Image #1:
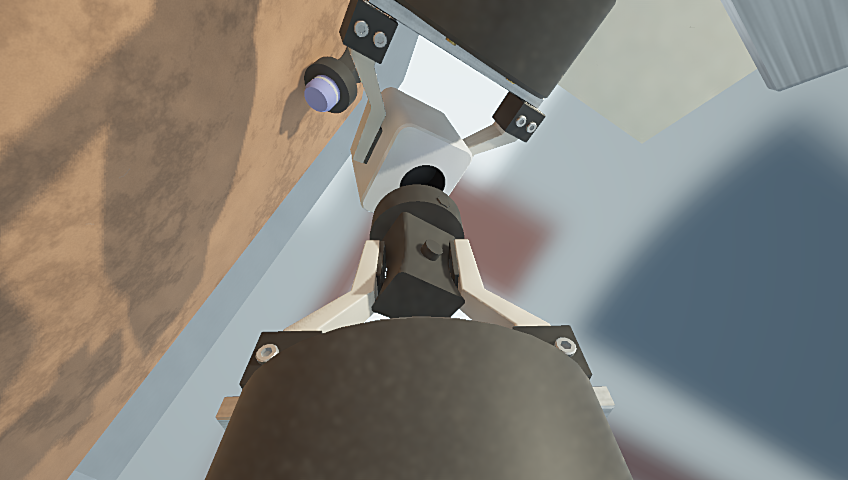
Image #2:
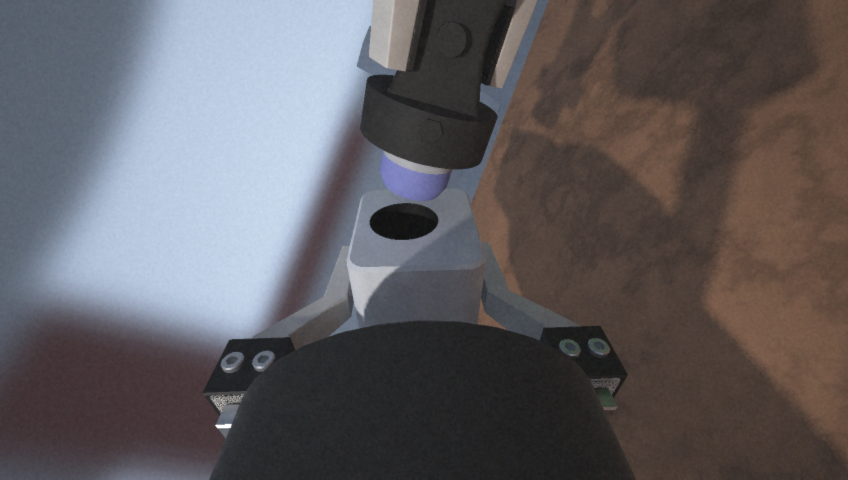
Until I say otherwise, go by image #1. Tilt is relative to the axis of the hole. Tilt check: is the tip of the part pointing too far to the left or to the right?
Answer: right
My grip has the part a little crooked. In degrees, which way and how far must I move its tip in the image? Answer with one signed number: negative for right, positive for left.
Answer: 10°
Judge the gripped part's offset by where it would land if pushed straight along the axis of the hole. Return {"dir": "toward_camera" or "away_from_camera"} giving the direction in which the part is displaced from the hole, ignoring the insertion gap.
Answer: {"dir": "away_from_camera"}
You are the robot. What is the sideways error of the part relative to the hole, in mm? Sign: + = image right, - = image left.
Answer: -6.6 mm
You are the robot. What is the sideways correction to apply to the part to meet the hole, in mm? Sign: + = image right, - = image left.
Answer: +6.6 mm
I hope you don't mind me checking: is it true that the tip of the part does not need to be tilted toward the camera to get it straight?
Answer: No
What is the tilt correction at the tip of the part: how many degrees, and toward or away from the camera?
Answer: 11° toward the camera
